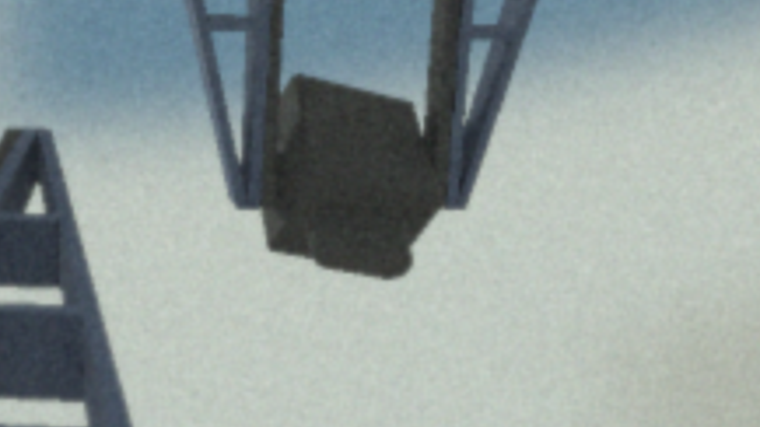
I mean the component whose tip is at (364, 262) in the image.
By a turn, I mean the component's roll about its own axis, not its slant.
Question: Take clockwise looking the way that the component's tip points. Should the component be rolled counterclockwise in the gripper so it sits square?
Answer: no
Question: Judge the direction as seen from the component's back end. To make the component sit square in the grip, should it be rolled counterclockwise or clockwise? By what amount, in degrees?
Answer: 16 degrees clockwise
